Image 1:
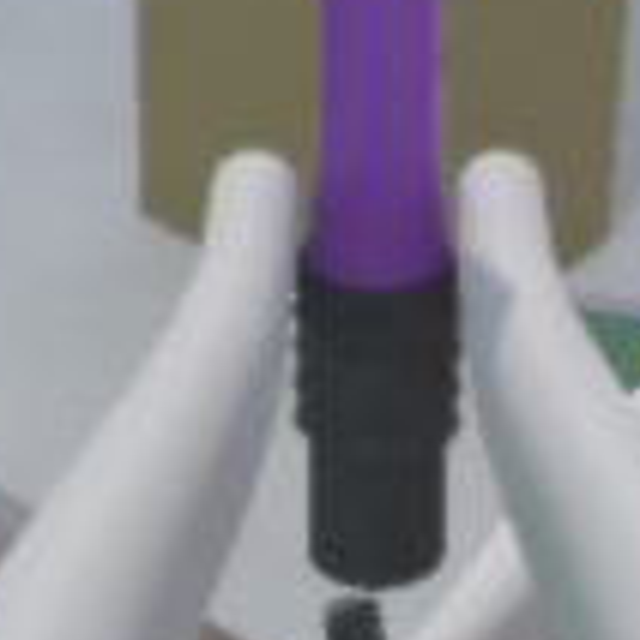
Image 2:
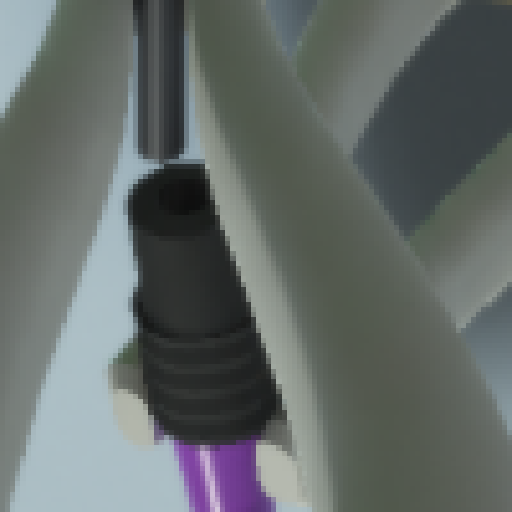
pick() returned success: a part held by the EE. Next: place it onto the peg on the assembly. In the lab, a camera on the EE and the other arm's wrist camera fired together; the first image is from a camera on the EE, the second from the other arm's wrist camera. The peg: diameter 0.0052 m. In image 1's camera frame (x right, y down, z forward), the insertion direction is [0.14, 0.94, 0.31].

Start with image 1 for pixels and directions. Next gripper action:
Tilt the part's tail end 8° left, pivoting on its leading end. Move the part 0.3 cm left. Then push it straight on.
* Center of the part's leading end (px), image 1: (376, 553)
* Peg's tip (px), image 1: (351, 610)
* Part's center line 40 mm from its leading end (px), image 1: (377, 133)
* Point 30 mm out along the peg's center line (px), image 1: (298, 306)
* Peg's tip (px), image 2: (160, 145)
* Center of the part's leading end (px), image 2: (183, 196)
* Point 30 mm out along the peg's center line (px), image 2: (160, 353)
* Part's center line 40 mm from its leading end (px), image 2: (228, 479)
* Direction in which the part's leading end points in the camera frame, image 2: [-0.13, -0.88, -0.46]
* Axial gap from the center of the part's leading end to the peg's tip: 0.5 cm
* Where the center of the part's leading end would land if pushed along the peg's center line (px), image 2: (184, 158)
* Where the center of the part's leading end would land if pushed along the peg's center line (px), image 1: (384, 603)
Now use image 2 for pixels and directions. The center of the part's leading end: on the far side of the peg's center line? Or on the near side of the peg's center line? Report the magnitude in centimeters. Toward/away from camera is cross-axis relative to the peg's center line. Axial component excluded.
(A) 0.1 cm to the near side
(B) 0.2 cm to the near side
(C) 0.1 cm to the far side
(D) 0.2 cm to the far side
B
